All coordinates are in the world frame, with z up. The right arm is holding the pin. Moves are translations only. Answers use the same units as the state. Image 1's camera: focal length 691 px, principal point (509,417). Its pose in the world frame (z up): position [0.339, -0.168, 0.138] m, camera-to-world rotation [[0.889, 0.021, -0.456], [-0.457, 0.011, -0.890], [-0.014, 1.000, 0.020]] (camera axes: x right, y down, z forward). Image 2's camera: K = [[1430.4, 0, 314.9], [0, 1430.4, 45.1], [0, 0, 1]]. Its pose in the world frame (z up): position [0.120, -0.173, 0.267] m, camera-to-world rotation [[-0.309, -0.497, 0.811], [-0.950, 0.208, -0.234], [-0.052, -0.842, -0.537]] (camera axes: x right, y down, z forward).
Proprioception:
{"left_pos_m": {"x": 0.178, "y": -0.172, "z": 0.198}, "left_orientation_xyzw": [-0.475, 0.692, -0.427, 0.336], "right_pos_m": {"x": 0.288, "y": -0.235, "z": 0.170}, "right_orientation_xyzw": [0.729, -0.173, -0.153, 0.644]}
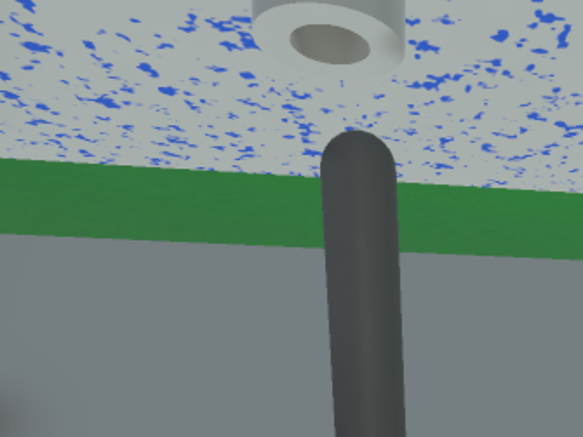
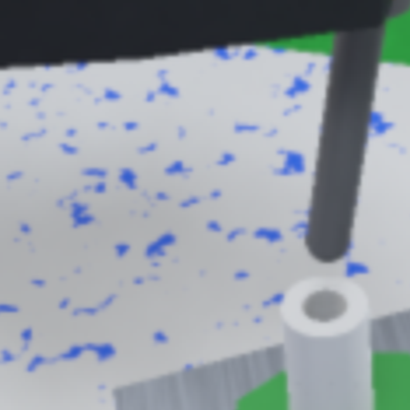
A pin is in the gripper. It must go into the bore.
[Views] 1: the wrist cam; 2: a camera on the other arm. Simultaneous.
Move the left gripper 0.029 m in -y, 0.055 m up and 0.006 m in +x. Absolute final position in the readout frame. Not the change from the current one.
{"x": 0.184, "y": -0.201, "z": 0.253}
